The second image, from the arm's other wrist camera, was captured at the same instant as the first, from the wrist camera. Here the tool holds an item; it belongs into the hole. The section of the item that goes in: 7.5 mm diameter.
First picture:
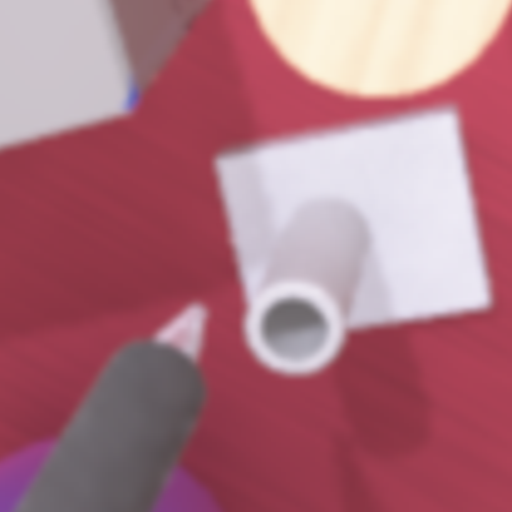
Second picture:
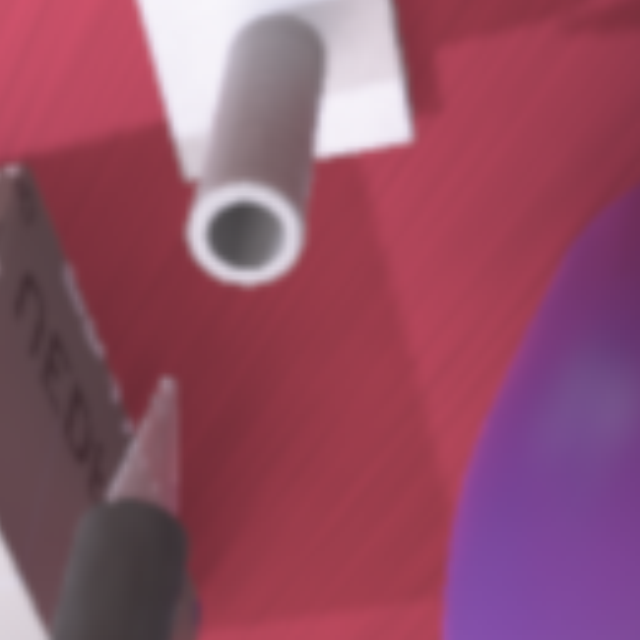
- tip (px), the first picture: (196, 312)
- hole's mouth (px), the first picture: (294, 329)
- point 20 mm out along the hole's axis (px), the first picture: (269, 398)
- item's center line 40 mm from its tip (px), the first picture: (115, 457)
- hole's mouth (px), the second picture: (245, 236)
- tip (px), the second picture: (169, 385)
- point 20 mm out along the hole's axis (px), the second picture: (223, 361)
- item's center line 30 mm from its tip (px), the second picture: (120, 596)
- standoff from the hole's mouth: 11.9 mm
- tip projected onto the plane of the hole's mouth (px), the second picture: (184, 313)
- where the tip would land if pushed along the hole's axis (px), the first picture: (214, 275)
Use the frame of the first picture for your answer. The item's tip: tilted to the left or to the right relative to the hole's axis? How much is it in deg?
right, 1 degree
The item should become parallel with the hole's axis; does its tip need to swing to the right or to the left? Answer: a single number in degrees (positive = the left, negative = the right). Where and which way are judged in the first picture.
1
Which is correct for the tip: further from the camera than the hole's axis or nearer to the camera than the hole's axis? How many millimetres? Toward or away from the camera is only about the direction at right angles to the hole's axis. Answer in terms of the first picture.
nearer, 2.5 mm
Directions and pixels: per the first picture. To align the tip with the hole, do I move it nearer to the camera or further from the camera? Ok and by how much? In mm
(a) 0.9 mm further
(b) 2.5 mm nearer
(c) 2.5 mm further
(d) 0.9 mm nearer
c
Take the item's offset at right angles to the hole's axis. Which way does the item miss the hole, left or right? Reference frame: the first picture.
left
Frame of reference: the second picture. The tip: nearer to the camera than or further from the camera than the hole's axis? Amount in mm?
further, 10.2 mm
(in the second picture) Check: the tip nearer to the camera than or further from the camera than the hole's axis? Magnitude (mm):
further, 10.2 mm
